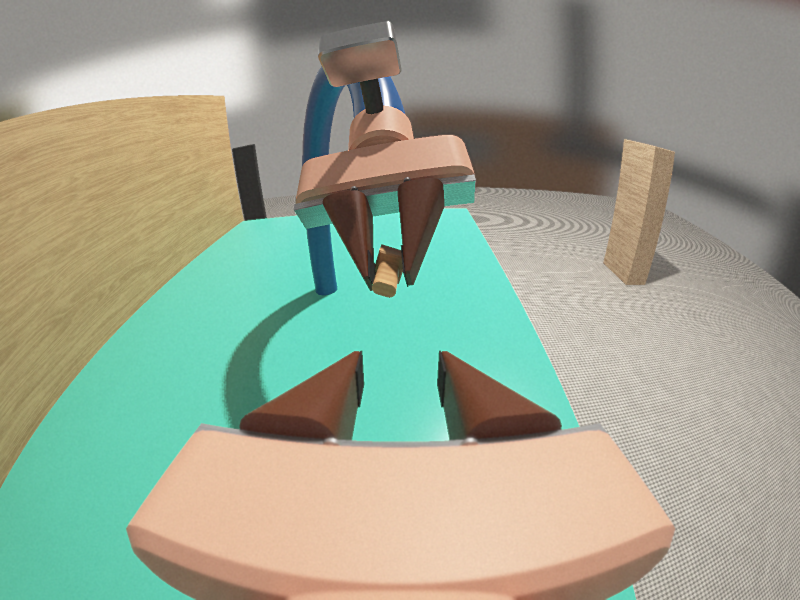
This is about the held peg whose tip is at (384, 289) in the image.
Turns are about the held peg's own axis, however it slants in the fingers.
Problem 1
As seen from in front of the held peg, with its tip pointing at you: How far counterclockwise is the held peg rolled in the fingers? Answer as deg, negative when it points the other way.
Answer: -26.3
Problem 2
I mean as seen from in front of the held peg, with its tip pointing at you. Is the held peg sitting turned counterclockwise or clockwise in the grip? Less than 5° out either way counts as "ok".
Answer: clockwise
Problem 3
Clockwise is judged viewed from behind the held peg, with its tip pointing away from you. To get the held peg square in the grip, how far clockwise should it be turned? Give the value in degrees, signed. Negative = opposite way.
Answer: +26.3
